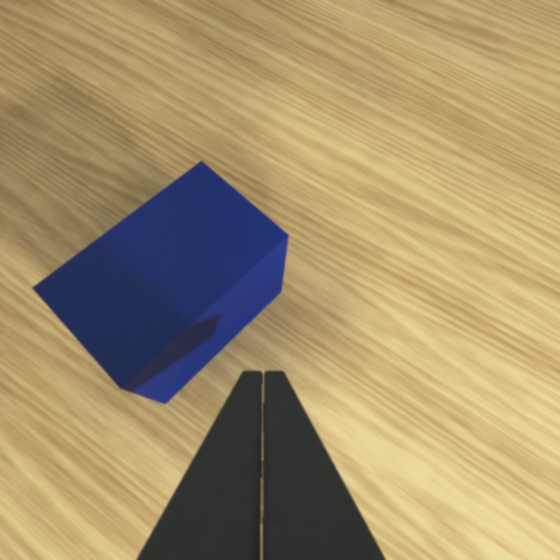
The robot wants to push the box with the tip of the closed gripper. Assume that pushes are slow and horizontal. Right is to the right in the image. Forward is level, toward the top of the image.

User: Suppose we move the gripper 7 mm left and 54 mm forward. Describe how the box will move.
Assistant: It slides, and turns counterclockwise by about 30° (seen from above).

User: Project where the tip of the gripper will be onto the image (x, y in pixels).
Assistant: (244, 226)

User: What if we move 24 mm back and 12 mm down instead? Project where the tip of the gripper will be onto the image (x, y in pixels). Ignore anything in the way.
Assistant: (261, 474)

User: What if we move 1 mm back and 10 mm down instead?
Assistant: (262, 394)

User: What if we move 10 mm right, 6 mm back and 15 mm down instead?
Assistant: (294, 413)

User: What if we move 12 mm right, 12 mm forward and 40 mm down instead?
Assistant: (293, 368)
